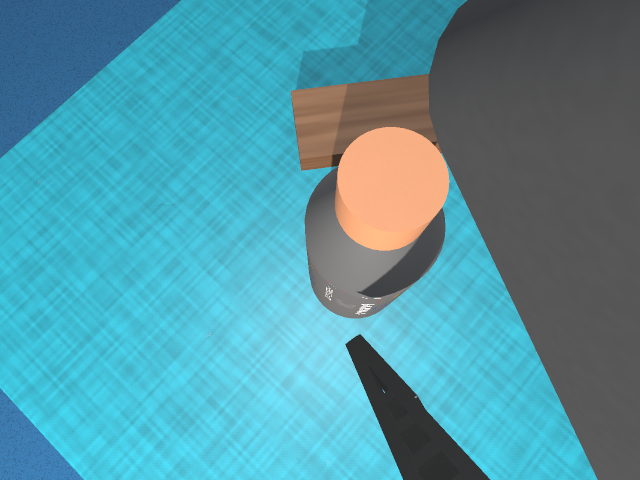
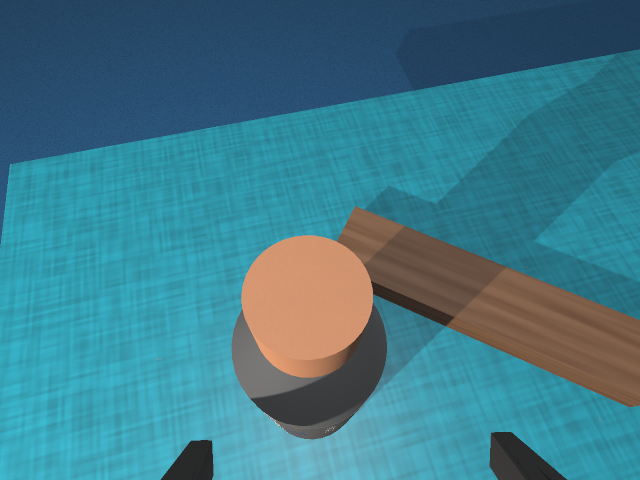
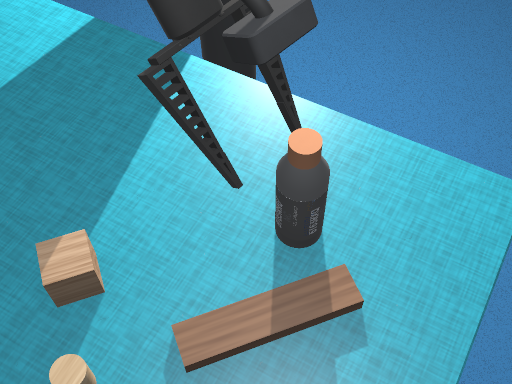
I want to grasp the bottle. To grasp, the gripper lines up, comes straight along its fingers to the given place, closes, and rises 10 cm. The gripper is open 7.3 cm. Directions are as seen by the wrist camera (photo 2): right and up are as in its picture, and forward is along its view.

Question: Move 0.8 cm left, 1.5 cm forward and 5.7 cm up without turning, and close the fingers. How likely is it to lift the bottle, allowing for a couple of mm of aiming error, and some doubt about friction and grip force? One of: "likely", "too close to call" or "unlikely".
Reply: too close to call
